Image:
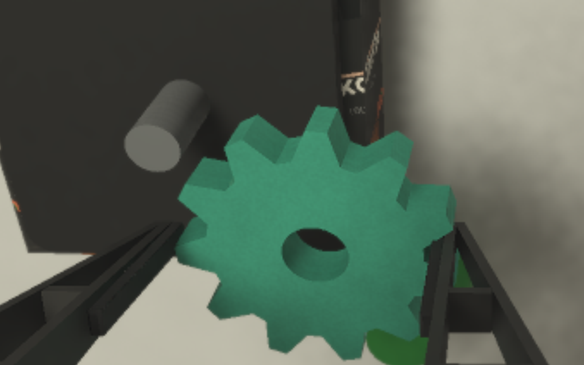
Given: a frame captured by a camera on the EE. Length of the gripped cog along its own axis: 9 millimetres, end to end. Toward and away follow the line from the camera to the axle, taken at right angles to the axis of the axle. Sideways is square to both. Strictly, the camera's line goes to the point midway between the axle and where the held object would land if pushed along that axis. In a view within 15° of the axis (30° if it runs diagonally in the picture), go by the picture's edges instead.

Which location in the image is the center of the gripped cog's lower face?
(326,226)

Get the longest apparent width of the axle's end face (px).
58 px

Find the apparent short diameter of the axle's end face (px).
44 px

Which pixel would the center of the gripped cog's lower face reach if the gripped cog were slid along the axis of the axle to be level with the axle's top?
(336,190)

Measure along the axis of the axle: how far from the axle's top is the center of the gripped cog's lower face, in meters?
0.012 m

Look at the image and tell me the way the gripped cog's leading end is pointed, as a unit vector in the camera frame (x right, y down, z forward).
[0.05, -0.47, 0.88]

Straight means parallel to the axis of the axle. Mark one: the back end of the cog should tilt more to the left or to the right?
right

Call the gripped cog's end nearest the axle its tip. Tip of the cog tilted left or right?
Right

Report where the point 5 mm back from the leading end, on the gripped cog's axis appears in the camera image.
(320,241)

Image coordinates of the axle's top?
(152,148)

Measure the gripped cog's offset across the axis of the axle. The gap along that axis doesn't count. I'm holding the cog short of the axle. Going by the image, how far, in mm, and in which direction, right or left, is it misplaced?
37 mm, right

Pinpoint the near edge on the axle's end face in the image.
(161,128)

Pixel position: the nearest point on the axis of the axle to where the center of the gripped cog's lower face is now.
(129,182)

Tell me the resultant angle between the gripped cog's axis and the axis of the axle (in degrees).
2 deg
